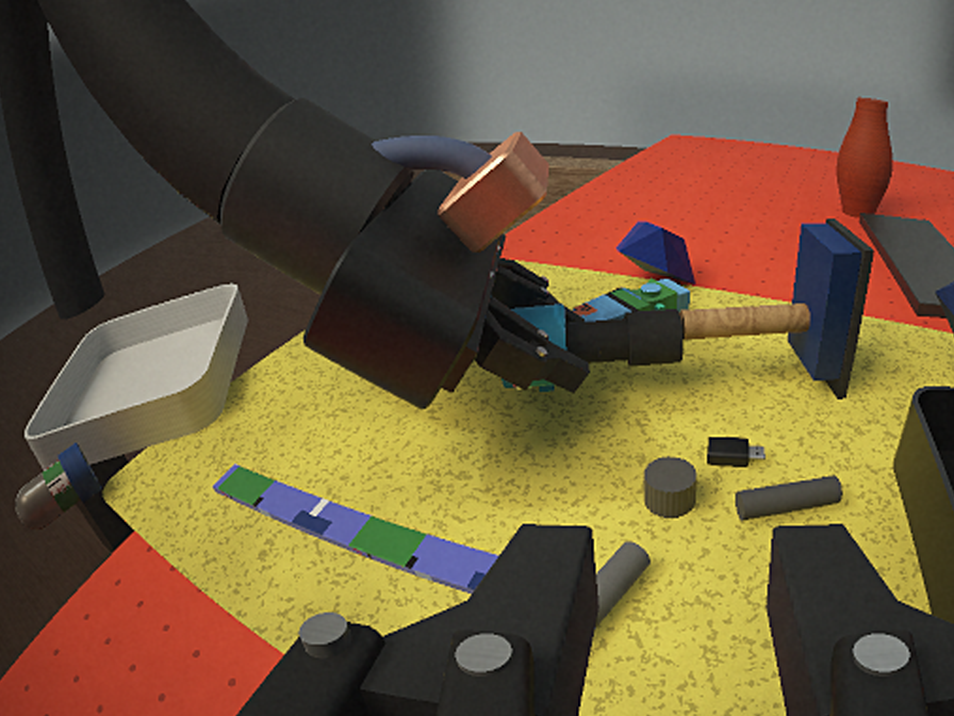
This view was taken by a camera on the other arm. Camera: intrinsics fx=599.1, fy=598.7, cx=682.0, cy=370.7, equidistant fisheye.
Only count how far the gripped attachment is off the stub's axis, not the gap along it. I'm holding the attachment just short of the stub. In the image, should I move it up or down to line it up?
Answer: up
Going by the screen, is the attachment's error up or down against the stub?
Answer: The error is down on the screen.
